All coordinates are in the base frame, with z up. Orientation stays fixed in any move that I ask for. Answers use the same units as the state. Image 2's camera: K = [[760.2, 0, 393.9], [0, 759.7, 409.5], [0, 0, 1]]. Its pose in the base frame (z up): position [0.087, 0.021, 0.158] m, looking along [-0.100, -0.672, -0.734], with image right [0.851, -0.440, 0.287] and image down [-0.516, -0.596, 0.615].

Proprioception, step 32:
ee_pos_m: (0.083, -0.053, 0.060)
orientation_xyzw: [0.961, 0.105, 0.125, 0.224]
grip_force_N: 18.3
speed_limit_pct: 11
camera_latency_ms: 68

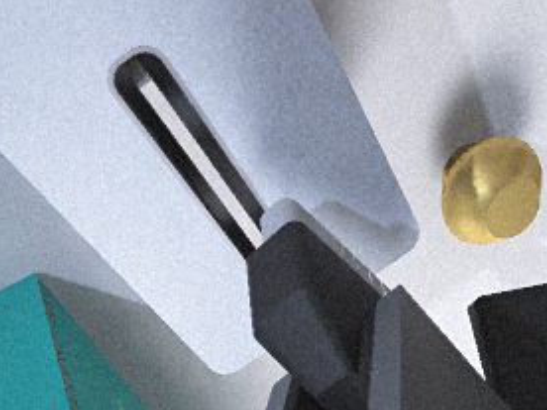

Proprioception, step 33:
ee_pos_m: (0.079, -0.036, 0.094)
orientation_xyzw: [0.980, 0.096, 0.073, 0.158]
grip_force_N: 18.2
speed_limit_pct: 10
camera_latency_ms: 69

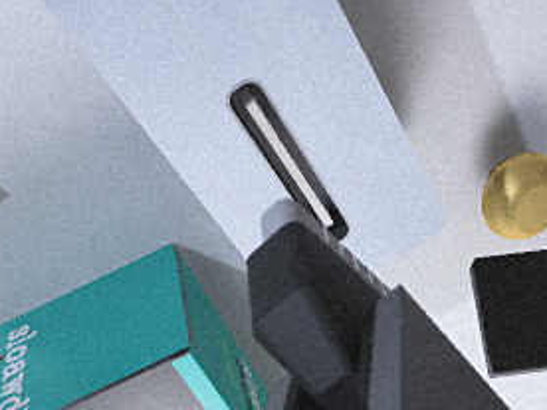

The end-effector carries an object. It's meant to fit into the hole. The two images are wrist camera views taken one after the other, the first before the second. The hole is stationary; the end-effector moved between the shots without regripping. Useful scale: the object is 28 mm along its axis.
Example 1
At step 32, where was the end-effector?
(0.083, -0.053, 0.060)

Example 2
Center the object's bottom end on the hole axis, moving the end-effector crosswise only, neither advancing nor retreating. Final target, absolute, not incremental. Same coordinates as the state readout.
(0.078, -0.036, 0.094)
